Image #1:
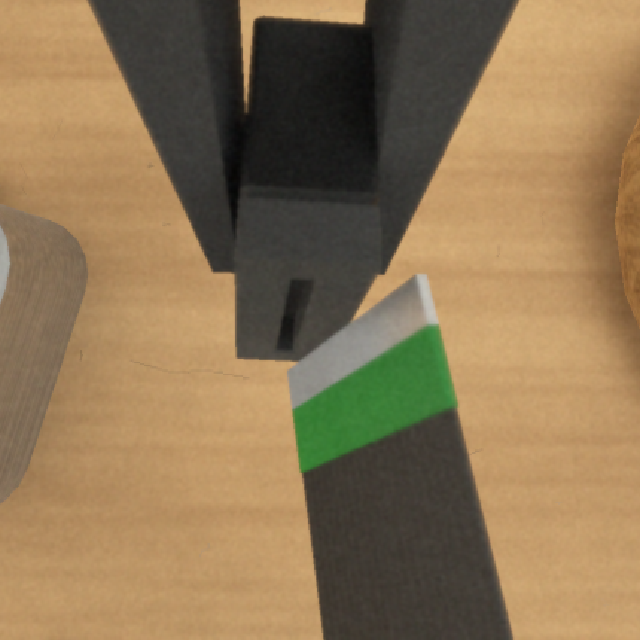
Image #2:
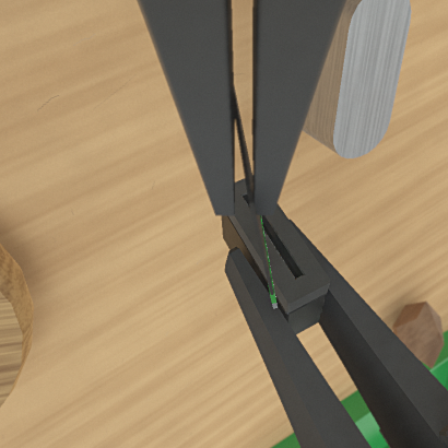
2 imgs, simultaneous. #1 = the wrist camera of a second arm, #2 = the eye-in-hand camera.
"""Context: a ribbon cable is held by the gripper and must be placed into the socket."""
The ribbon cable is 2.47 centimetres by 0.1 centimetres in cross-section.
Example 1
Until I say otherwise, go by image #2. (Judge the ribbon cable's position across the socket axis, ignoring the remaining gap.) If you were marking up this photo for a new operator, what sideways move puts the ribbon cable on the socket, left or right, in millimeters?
Right, 0.9 mm
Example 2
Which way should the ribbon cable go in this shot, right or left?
It should go right.
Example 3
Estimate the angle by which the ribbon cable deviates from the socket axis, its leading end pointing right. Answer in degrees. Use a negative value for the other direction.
+6
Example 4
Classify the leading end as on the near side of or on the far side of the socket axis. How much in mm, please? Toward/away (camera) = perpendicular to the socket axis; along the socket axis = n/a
near side, 7.1 mm
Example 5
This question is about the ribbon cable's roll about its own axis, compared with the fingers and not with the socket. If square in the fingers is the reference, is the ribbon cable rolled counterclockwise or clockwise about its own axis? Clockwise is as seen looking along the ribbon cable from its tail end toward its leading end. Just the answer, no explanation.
counterclockwise
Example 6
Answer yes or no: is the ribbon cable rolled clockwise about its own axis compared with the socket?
yes
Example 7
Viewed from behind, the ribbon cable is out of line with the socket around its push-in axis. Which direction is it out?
Clockwise
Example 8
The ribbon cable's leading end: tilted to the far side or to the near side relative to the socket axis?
far side
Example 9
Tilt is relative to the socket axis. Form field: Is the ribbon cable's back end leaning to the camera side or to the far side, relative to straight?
The back end leans 9° to the camera side.
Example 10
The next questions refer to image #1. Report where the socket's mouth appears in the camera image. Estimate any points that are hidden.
(292, 322)
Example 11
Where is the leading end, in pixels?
(346, 329)
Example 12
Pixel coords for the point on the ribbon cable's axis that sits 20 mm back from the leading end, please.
(390, 582)
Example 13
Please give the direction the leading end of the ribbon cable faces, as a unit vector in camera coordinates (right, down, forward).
[-0.14, -0.86, 0.49]
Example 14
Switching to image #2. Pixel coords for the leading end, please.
(266, 254)
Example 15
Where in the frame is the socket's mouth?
(271, 232)
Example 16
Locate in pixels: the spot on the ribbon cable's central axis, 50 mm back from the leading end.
(238, 128)
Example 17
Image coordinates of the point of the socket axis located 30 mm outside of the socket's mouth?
(276, 150)
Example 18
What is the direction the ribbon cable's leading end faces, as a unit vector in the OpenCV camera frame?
[0.09, 0.51, 0.85]
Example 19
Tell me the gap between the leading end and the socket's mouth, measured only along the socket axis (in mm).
1.9 mm
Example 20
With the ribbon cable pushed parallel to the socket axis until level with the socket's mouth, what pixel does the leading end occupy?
(265, 258)
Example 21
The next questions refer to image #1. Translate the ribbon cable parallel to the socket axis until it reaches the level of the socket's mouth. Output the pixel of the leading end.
(346, 309)
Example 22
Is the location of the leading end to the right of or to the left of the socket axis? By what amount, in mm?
right, 5.1 mm
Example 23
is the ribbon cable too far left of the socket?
no
